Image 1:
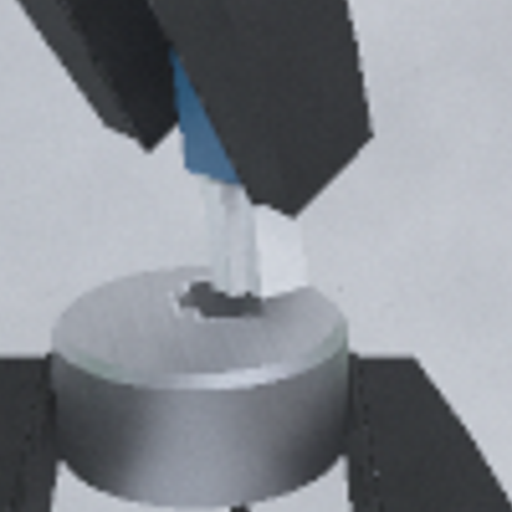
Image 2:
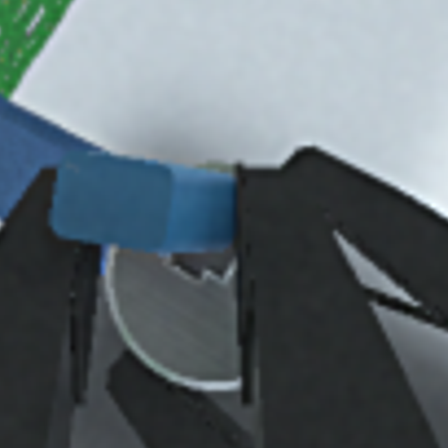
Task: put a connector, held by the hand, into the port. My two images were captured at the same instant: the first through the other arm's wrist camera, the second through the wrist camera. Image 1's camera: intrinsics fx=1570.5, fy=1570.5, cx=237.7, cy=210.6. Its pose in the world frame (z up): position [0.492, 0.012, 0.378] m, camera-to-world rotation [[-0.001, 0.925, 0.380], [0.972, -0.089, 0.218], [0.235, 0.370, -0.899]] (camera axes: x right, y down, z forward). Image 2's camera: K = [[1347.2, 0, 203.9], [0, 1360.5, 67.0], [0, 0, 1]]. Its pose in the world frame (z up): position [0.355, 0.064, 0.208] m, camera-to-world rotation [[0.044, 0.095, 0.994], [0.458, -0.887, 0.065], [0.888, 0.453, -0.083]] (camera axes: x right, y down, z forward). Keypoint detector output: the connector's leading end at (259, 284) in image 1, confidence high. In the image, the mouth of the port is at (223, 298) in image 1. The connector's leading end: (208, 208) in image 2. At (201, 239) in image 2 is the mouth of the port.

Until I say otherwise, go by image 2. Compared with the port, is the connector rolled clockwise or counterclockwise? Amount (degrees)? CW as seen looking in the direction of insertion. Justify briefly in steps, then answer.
Across its leading end, its midline runs from (204, 234) to (212, 181)
Matched to the port, that would run from (195, 231) to (221, 184)
So it's rolled about 21° counterclockwise
Answer: 21 degrees counterclockwise
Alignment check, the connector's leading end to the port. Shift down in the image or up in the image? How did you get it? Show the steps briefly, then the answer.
Leading end at (208, 208), port at (201, 239)
Gap along the axis ≈ 0.9 mm
Pushed straight in, it lands at (209, 208)
Its miss has a component of 31.8 px up in the image
Scale that way ≈ 6.18 px/mm
Offset = 31.8 / 6.18 = 5.1 mm
Answer: Down
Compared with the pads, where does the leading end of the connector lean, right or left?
Right
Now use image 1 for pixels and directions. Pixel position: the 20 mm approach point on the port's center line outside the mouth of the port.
(220, 148)
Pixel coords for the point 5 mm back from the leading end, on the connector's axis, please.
(256, 247)
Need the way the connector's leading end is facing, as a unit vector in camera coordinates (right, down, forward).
[0.10, 0.97, 0.24]
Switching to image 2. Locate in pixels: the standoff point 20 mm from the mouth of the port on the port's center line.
(188, 240)
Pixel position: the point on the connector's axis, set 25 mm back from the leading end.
(171, 205)
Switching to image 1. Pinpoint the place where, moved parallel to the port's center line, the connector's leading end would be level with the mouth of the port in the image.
(259, 291)
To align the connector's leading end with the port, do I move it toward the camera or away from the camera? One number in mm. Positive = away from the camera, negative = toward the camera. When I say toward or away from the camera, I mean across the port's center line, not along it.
-2.4
